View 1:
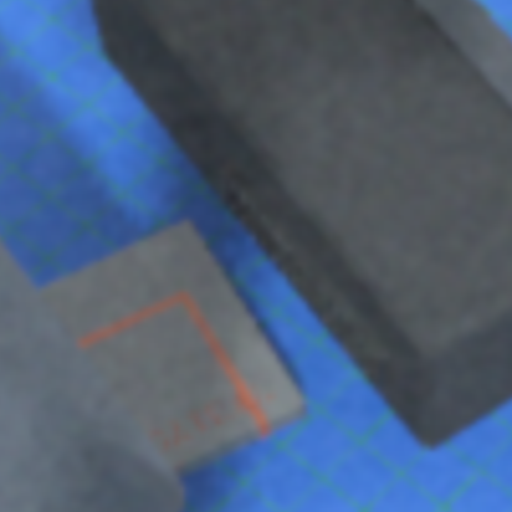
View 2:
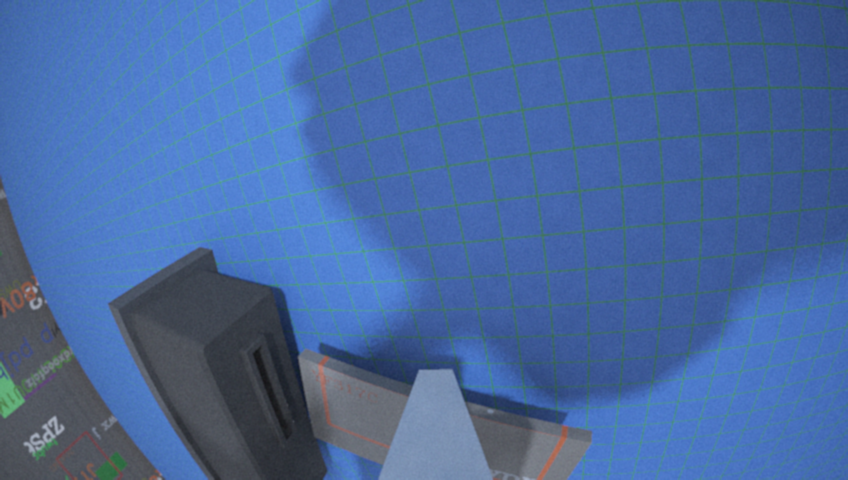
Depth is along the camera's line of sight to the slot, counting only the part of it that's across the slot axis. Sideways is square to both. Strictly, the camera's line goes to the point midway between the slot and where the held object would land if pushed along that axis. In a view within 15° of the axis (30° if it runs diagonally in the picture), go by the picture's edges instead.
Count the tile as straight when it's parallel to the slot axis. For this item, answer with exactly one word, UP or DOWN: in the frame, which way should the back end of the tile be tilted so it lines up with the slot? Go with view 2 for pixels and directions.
UP

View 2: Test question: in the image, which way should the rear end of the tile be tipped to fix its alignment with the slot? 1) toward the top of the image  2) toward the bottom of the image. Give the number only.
1

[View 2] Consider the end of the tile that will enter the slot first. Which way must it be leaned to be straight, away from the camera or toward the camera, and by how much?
Away from the camera, 4.6°

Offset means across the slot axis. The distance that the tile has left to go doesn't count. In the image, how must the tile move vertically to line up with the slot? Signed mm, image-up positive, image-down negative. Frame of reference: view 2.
-4 mm

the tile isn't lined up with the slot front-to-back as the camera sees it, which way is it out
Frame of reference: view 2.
back, away from the camera

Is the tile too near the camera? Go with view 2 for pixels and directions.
No
